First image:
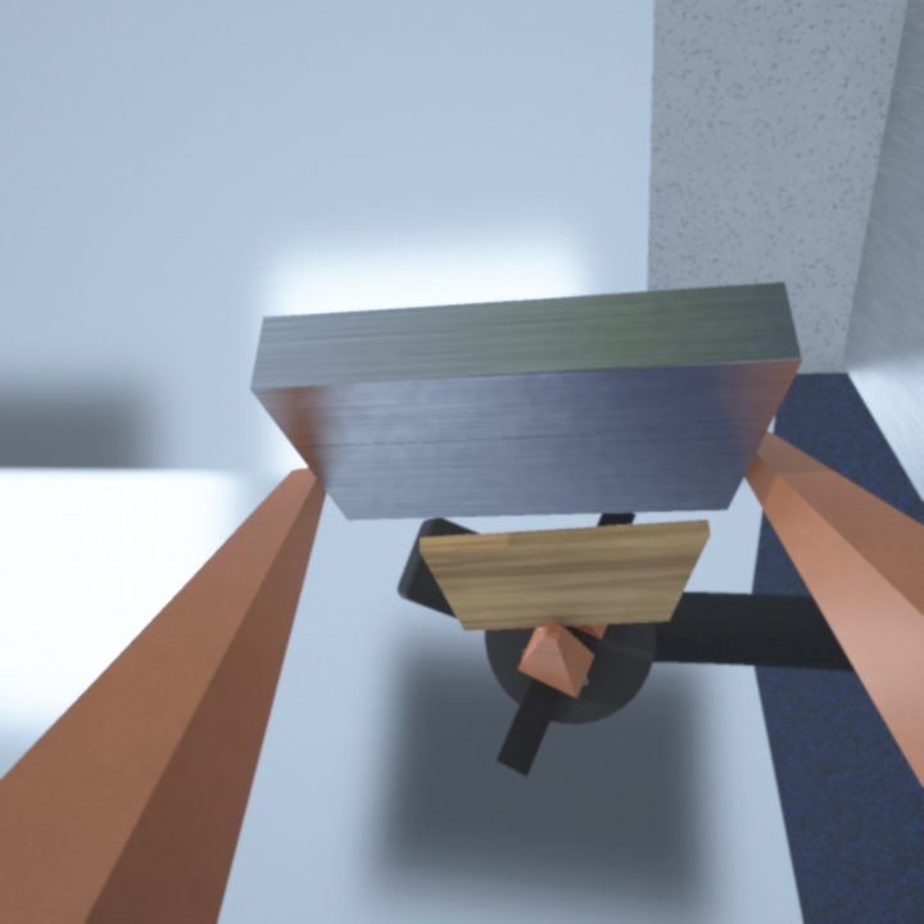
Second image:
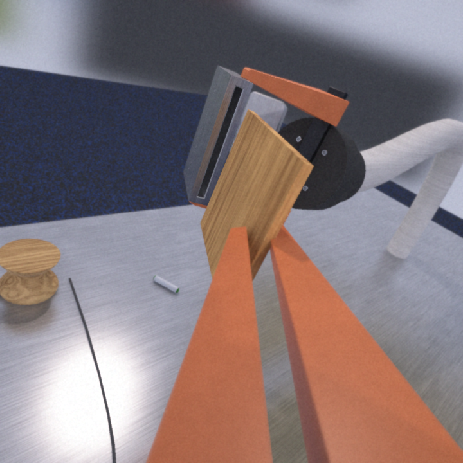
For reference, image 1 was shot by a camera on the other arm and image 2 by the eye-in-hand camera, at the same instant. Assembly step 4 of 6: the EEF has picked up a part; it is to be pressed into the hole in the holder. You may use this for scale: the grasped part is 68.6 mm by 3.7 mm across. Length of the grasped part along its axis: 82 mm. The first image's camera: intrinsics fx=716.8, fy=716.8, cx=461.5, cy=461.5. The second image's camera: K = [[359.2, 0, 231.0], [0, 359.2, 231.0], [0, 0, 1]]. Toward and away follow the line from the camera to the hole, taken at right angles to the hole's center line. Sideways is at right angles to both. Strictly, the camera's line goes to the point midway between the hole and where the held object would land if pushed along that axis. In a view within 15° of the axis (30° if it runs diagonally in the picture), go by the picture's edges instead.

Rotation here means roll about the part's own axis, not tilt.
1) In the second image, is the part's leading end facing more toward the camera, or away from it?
Away

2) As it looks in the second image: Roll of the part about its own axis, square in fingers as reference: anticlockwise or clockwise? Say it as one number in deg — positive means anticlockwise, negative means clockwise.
-28

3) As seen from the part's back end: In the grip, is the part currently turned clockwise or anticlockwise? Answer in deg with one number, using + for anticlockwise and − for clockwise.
-28

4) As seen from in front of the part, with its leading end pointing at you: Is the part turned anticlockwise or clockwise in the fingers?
Anticlockwise
